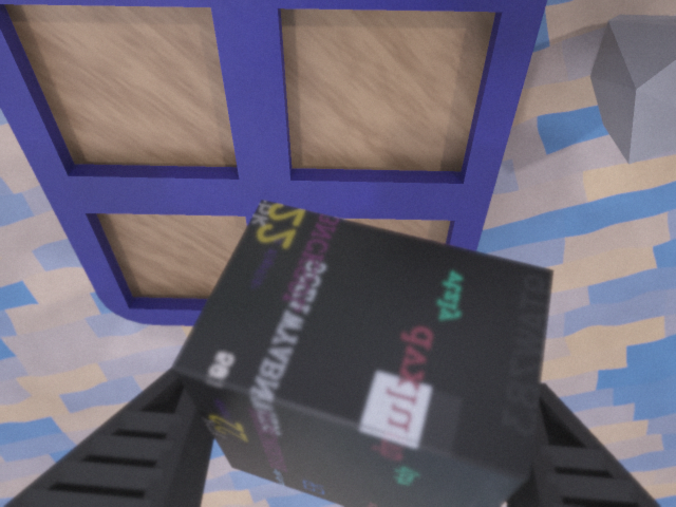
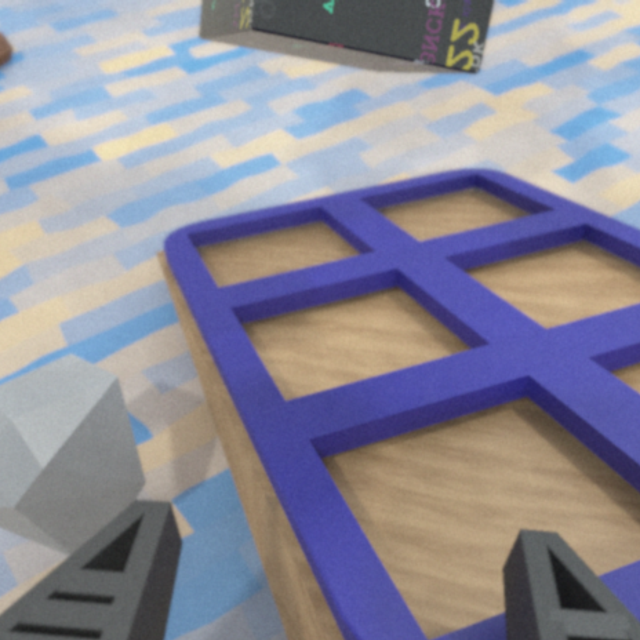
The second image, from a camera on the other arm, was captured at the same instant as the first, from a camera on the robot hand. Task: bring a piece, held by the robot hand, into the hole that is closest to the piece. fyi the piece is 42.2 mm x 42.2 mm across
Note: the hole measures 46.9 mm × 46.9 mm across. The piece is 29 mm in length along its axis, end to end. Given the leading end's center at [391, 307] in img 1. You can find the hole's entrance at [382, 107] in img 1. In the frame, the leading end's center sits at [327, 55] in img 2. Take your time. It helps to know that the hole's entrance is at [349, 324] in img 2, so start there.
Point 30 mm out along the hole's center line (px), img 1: [386, 190]
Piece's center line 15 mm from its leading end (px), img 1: [366, 386]
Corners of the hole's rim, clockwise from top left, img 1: [277, 8], [502, 12], [463, 183], [290, 180]
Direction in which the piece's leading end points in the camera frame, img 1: [0.31, -0.77, 0.56]
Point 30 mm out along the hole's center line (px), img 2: [340, 200]
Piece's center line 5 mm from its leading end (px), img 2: [331, 27]
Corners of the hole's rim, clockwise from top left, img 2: [230, 307], [397, 268], [490, 344], [285, 400]
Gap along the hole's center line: 58.3 mm
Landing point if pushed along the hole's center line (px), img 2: [347, 321]
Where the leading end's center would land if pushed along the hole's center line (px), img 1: [381, 113]

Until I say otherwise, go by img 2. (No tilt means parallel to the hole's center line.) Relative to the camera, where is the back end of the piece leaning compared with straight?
Away from the camera

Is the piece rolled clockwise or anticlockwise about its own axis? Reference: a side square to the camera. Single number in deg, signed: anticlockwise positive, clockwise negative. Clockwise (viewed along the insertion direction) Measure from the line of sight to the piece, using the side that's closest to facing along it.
20

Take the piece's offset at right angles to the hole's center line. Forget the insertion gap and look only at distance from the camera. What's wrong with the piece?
Too far from the camera.

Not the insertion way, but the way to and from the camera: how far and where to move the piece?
1.5 mm closer to the camera

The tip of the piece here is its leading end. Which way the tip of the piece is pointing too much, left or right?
It points too much to the left.

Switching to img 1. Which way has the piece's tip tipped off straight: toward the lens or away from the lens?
Toward the lens, by 4°.

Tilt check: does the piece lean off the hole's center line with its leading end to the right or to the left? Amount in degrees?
17° right

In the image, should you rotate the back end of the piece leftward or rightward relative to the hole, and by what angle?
Rightward, 17°
